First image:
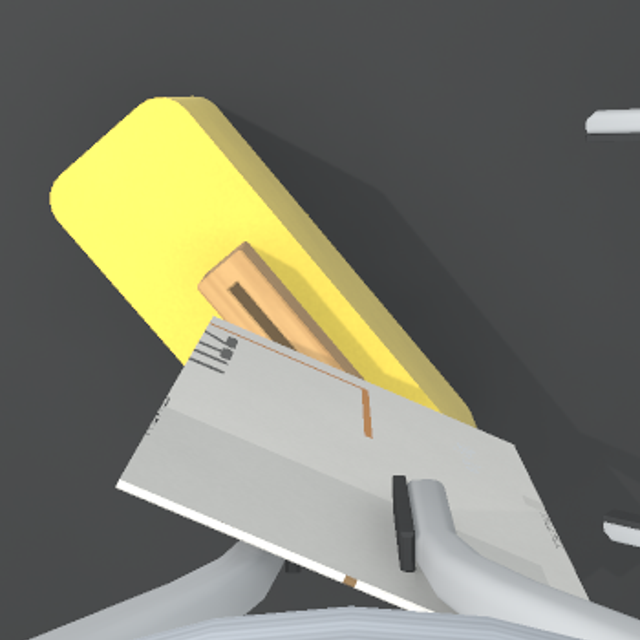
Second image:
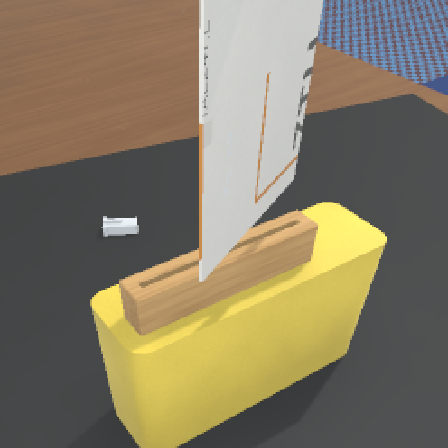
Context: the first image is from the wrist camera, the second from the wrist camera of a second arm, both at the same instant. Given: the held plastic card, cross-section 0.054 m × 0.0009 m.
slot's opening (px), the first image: [335, 406]
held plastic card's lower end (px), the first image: [363, 382]
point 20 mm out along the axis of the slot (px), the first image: [334, 437]
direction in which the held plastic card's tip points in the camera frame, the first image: [0.04, -0.21, 0.98]
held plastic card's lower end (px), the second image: [251, 225]
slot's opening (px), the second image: [224, 250]
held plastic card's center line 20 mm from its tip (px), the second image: [259, 143]
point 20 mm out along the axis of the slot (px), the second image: [227, 180]
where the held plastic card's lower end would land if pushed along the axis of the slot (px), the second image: [247, 262]
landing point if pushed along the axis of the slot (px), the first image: [362, 367]
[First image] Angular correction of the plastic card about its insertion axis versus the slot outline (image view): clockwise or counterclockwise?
clockwise
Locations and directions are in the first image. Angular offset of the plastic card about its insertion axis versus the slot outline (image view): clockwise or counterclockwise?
counterclockwise
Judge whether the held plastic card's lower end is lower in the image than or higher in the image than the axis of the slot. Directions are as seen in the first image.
higher
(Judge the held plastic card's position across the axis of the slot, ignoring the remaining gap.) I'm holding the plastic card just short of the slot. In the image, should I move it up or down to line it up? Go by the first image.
down
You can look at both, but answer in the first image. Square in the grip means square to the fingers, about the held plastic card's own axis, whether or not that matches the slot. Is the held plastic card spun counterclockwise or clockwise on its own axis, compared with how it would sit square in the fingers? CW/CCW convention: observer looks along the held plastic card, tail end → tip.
clockwise
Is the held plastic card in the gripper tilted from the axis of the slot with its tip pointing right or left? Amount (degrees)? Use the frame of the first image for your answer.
0°
